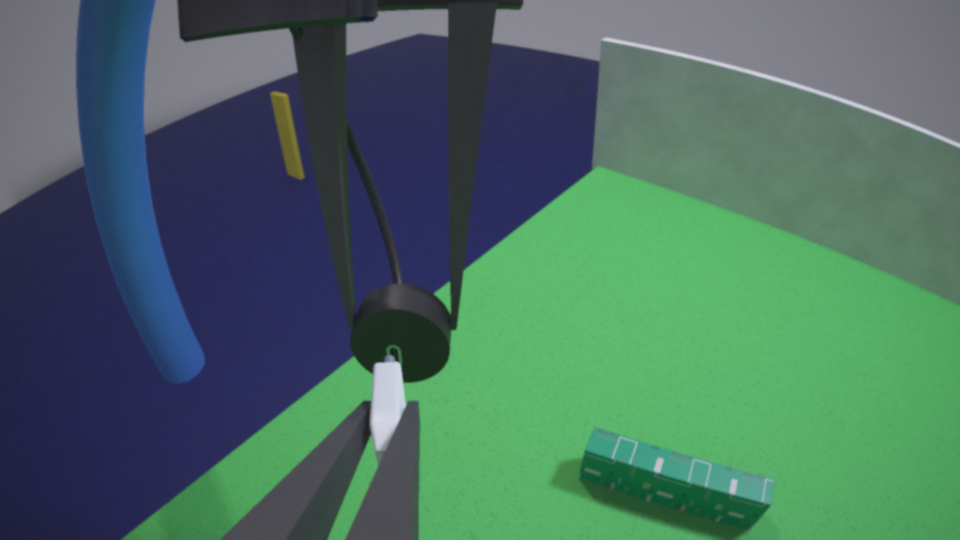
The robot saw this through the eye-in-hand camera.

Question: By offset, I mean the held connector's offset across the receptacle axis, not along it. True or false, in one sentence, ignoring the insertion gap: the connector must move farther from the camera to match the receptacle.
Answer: True, it must move farther from the camera.

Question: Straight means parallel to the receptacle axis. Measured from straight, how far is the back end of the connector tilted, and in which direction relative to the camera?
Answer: 7.4°, toward the camera

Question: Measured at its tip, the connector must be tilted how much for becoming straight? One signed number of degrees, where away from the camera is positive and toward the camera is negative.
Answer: -7.4°

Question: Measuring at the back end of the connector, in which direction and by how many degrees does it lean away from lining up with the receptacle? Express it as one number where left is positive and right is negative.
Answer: -5.4°

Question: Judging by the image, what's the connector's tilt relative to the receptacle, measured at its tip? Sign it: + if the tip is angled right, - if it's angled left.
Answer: -5.4°
